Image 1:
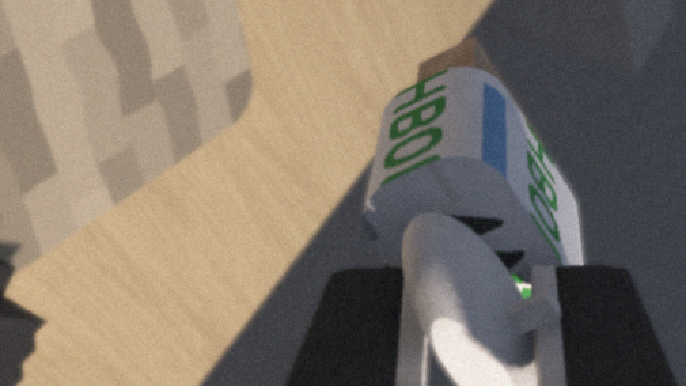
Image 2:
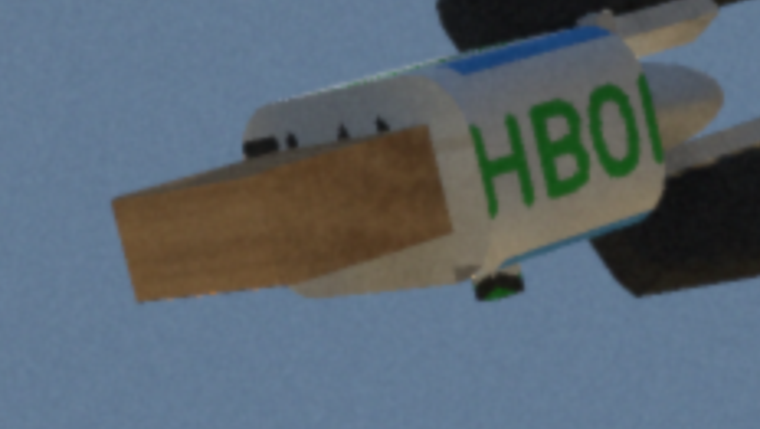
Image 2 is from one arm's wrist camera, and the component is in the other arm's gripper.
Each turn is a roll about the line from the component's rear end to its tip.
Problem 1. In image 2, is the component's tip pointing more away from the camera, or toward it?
toward
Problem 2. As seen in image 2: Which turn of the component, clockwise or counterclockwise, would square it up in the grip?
counterclockwise
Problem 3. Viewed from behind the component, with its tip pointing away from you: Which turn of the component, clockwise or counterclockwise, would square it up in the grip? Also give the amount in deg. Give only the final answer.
29° clockwise
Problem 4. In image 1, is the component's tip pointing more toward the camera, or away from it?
away
